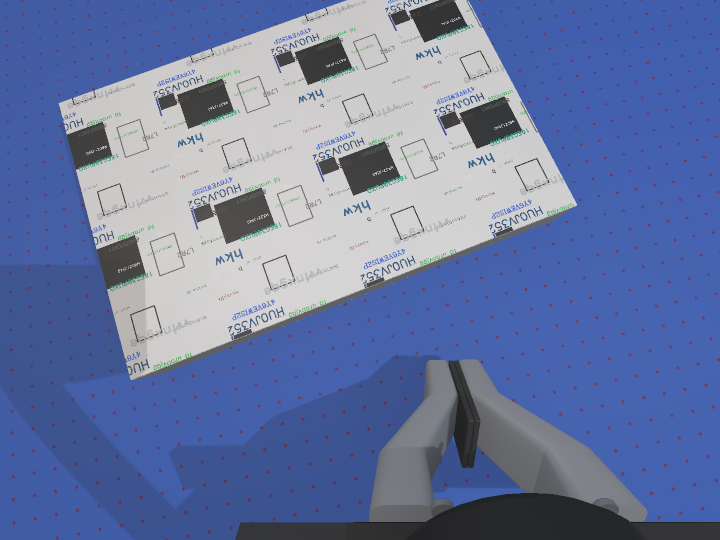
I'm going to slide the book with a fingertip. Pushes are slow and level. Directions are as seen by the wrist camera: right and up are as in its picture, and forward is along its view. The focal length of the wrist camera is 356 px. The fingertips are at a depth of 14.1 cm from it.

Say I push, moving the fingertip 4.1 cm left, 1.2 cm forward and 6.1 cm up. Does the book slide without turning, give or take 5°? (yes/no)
yes

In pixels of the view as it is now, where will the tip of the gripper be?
[349, 231]
